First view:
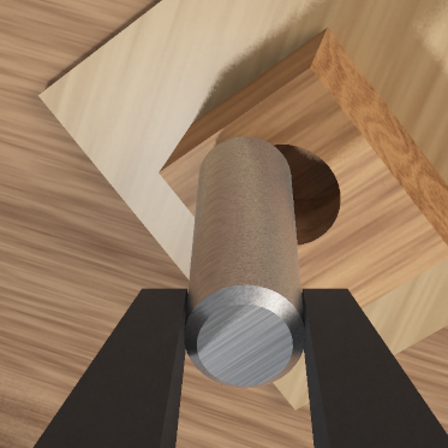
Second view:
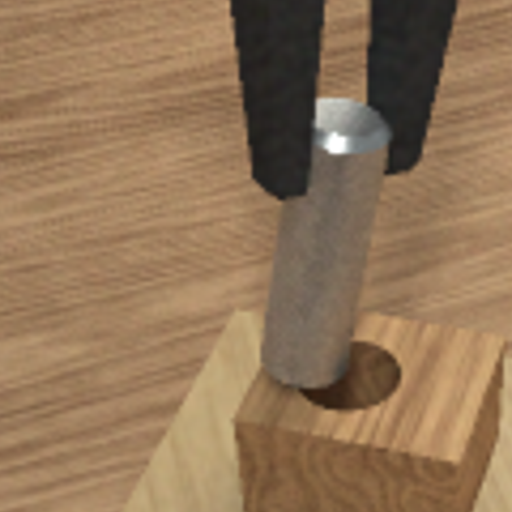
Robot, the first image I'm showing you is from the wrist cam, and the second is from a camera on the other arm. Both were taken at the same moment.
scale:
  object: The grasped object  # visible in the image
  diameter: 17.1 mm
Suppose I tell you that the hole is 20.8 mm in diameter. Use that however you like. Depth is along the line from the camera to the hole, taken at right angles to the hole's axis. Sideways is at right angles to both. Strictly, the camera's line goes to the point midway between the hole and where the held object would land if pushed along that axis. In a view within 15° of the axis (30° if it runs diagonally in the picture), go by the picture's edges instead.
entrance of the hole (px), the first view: (285, 195)
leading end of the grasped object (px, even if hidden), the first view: (244, 174)
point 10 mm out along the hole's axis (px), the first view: (277, 219)
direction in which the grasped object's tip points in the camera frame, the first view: [0.00, -0.35, 0.93]
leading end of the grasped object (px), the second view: (302, 367)
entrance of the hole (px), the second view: (348, 374)
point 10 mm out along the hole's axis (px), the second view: (346, 335)
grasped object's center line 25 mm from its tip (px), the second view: (320, 258)
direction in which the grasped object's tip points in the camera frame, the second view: [-0.13, 0.72, 0.68]
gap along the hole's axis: 0.0024 m
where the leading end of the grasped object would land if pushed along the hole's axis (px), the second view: (303, 376)
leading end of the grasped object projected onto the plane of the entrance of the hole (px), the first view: (247, 169)
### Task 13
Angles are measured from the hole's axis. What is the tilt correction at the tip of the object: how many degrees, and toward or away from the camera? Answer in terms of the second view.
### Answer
4° away from the camera
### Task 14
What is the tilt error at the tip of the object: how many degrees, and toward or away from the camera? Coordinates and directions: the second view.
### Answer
4° toward the camera
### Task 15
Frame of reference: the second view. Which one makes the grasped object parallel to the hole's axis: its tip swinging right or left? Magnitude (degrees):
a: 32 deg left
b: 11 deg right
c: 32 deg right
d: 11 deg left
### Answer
b
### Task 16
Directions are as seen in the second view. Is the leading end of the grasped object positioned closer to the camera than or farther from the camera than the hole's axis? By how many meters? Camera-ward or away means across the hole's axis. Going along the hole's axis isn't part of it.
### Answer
0.0002 m farther
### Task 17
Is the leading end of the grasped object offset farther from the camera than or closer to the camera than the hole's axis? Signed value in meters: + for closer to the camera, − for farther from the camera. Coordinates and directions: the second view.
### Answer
-0.0002
